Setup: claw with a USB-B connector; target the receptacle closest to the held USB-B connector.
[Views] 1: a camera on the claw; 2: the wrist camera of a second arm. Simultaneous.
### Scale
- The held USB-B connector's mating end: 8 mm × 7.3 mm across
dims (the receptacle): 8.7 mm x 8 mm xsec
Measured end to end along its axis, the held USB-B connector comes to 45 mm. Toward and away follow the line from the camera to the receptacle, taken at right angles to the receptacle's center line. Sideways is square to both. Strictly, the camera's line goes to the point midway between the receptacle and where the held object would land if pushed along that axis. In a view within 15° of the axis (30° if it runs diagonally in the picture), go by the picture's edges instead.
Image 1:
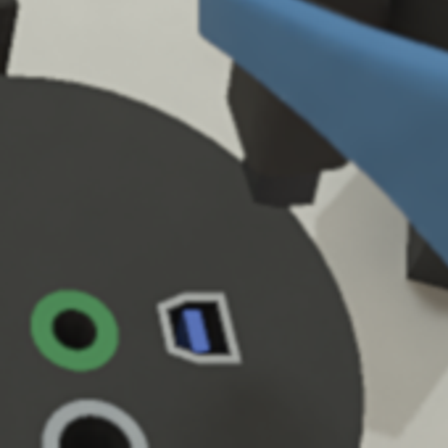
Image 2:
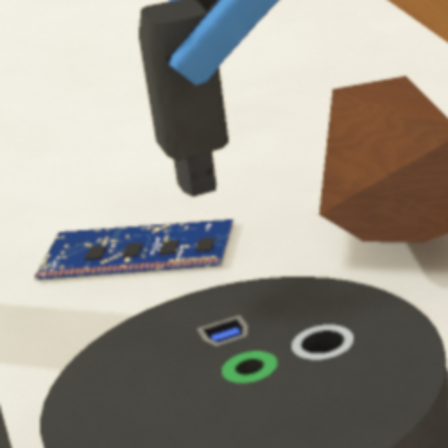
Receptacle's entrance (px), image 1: (197, 327)
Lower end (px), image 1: (275, 182)
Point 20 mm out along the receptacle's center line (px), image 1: (225, 254)
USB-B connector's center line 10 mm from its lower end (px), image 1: (285, 136)
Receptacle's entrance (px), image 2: (224, 331)
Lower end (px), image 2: (199, 187)
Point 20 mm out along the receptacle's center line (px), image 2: (212, 260)
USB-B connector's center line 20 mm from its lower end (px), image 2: (188, 112)
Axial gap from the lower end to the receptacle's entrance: 38 mm
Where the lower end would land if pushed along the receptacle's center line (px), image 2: (224, 326)
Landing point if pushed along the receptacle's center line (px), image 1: (215, 331)
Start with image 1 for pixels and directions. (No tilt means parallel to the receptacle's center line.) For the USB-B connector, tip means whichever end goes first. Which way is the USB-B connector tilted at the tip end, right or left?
Right
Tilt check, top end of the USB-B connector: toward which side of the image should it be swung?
Right
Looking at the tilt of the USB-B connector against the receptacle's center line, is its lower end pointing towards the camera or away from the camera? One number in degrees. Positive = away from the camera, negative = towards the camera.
+3
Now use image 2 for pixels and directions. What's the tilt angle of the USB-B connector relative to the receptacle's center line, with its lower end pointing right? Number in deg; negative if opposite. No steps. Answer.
-1
